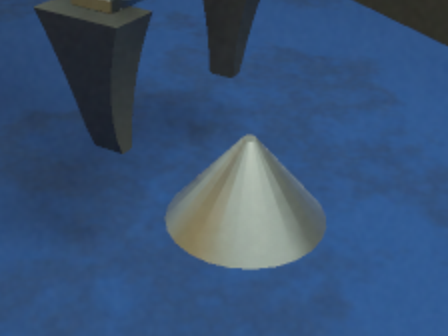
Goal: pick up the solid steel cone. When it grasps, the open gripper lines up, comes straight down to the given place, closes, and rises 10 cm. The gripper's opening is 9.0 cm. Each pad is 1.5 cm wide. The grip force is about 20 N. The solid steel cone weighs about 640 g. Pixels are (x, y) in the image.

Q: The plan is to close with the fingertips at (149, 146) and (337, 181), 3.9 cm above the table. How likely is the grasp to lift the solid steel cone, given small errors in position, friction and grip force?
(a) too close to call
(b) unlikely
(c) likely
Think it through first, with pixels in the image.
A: Way in: clear.
The fingers overlap it by 0.1 cm from their tips.
They meet a corner or a slope.
That's too steep for friction to hold.
Answer: b
